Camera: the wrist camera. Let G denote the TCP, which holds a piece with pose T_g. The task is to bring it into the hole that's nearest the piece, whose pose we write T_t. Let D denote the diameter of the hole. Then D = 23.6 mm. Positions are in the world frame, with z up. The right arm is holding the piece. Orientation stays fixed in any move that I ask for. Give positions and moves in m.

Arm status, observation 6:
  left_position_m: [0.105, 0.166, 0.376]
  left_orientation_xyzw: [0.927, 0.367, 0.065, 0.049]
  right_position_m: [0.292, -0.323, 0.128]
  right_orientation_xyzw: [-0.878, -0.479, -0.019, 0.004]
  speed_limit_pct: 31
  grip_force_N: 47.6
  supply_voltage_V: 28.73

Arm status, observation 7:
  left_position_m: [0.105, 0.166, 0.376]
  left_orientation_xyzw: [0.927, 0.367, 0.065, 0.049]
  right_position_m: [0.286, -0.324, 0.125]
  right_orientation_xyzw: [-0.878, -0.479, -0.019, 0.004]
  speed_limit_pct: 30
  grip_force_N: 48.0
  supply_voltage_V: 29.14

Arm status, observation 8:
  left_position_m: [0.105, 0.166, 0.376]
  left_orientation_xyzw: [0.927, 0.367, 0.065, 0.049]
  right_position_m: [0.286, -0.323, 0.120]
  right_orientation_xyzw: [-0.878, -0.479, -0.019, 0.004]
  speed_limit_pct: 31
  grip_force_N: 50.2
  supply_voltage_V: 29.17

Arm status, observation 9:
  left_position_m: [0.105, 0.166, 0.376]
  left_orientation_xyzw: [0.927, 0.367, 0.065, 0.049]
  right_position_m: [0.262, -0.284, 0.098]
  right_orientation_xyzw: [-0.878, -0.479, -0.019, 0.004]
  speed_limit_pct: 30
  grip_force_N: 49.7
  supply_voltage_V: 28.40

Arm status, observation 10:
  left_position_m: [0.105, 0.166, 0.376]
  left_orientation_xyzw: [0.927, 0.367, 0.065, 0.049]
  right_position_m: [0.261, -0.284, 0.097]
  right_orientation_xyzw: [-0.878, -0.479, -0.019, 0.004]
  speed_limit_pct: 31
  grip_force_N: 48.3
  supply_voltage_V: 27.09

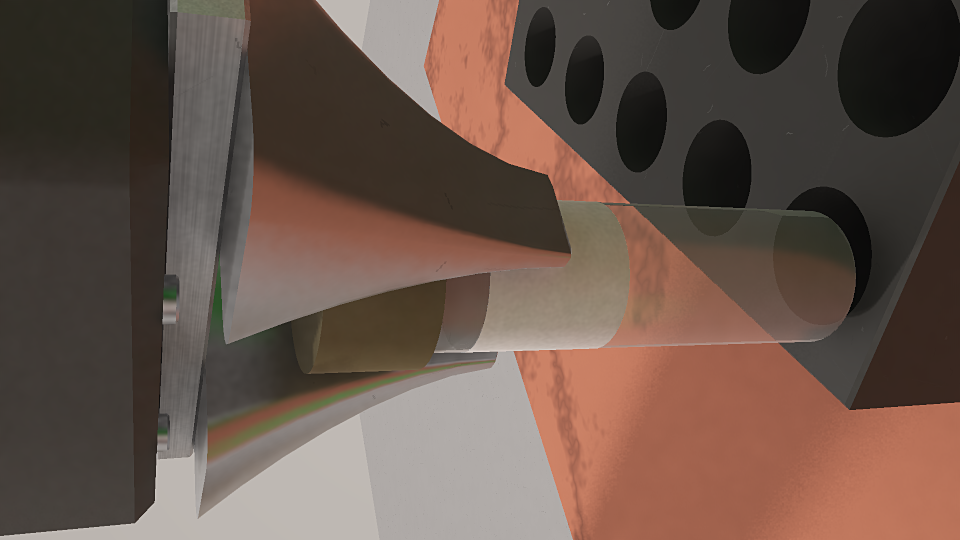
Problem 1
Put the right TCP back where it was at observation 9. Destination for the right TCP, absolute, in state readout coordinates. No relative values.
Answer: [0.262, -0.284, 0.098]
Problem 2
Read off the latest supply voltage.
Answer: 27.09 V
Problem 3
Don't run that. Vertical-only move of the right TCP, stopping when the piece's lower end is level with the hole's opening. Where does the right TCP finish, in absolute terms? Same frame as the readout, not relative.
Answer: [0.261, -0.284, 0.093]
